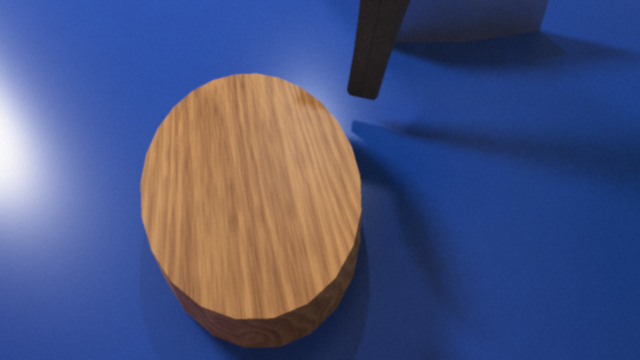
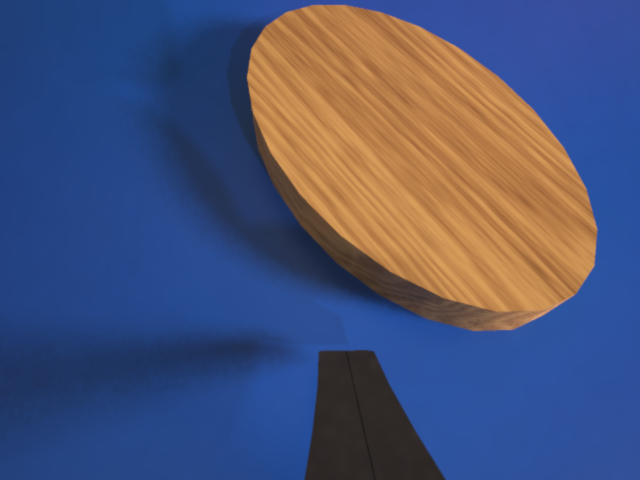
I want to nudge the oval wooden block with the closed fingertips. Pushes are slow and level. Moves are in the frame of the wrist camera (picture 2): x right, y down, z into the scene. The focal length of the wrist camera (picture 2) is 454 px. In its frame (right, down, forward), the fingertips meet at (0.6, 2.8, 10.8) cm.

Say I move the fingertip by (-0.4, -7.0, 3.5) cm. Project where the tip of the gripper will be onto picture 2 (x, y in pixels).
(327, 109)

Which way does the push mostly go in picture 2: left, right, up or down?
up

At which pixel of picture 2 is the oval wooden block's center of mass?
(401, 148)

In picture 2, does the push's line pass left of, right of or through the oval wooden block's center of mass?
Left of it

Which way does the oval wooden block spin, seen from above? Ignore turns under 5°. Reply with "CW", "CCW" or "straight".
CW
